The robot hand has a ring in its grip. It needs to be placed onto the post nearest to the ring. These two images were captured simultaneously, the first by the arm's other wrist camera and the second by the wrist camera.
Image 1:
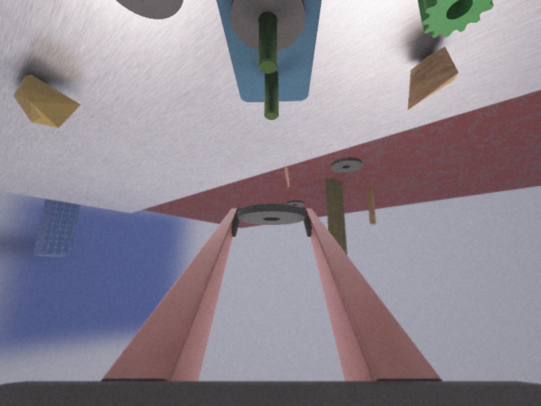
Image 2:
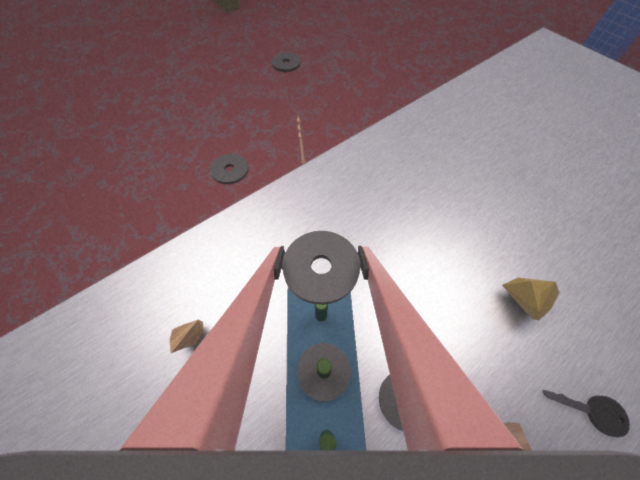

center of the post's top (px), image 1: [271, 116]
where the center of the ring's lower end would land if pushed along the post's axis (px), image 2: [321, 305]
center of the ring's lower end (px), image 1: [271, 212]
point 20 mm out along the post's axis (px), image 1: [271, 142]
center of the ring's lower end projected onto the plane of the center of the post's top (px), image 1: [271, 115]
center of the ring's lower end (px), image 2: [321, 267]
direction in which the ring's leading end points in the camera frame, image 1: [0.00, -0.97, 0.25]
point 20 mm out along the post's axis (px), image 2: [321, 294]
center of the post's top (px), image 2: [321, 303]

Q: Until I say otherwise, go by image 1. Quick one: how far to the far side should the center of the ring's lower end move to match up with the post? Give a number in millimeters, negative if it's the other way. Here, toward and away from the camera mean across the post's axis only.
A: 1.7

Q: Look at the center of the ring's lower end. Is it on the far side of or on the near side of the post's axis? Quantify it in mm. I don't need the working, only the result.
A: 1.7 mm to the near side
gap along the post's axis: 69.2 mm
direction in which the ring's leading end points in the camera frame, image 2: [0.00, 0.48, 0.88]

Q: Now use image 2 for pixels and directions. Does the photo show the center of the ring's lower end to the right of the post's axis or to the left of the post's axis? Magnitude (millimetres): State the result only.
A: 0.0 mm
